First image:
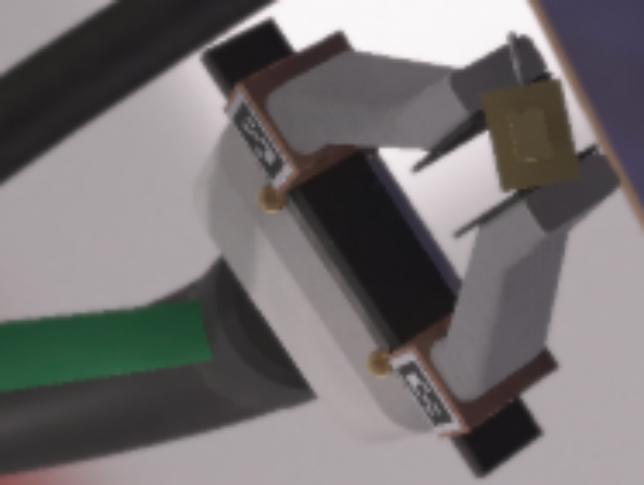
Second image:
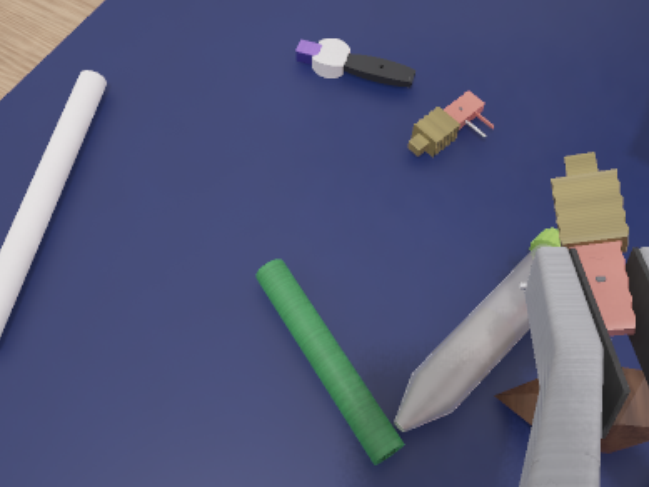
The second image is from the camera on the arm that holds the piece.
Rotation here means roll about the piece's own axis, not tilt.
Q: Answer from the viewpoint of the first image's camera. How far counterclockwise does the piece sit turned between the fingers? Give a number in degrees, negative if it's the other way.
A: -21
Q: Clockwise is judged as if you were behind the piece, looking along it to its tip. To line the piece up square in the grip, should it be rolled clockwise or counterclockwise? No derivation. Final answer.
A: clockwise
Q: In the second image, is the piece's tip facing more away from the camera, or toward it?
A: away
